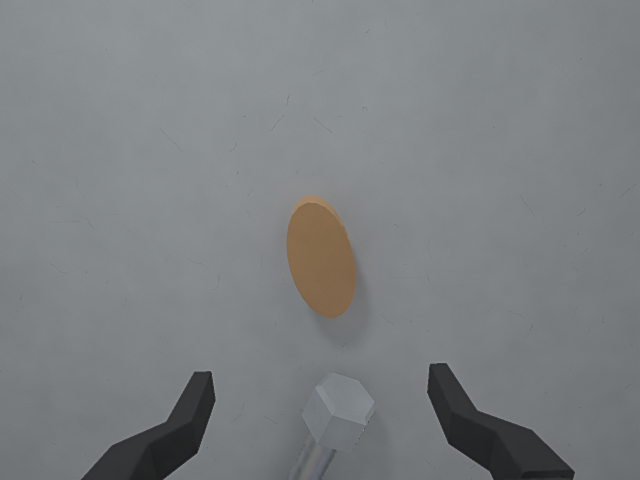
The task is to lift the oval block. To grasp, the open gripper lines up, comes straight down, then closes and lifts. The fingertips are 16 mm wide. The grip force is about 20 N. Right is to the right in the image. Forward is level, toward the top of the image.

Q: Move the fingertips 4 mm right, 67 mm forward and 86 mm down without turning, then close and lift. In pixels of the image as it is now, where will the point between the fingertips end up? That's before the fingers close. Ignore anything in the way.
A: (324, 193)

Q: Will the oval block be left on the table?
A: Yes.

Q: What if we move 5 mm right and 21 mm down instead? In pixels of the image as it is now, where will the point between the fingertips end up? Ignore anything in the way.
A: (330, 353)
